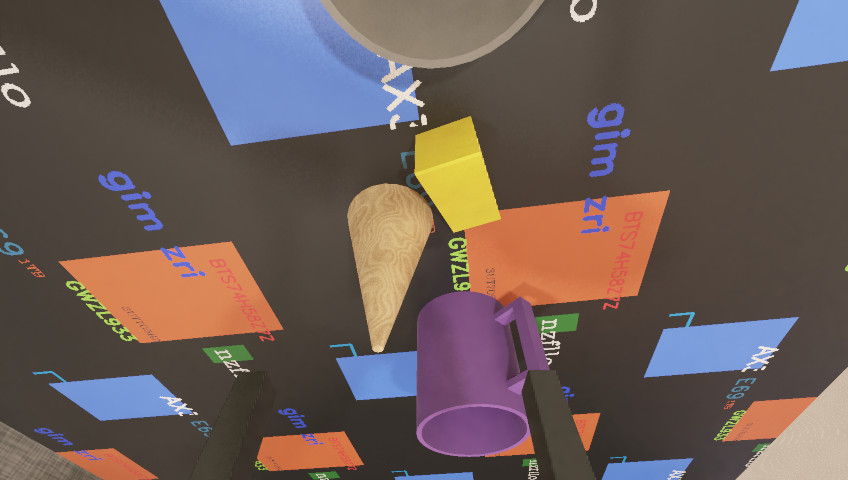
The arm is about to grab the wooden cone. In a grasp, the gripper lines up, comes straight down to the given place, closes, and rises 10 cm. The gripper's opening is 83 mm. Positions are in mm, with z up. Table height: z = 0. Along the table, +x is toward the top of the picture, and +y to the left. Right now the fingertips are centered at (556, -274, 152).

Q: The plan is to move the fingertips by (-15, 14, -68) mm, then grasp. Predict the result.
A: The fingers miss it, and close on air.

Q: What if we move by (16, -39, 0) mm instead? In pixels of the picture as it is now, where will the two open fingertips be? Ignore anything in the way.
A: (387, 354) and (659, 353)

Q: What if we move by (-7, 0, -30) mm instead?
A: (298, 323) and (506, 323)
